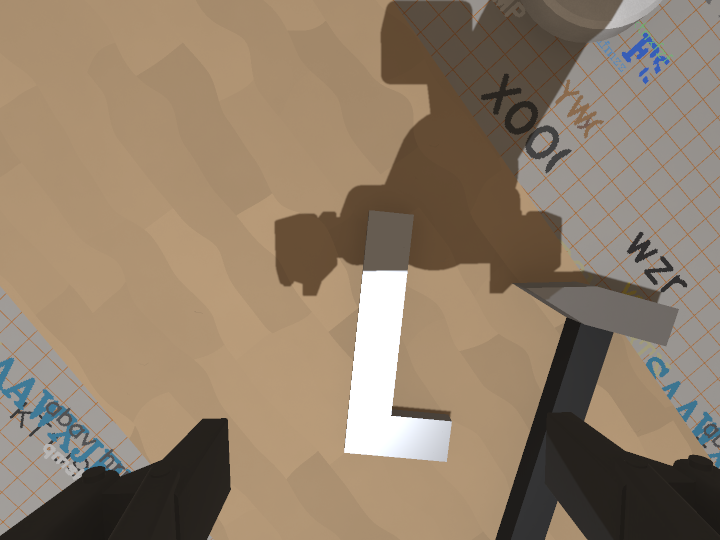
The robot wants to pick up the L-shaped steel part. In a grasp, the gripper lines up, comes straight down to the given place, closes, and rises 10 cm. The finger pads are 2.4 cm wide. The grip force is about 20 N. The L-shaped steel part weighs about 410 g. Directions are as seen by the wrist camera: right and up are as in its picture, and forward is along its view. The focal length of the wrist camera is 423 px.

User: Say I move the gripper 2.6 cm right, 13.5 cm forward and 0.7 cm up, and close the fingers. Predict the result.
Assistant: It's held firmly, and lifts cleanly.
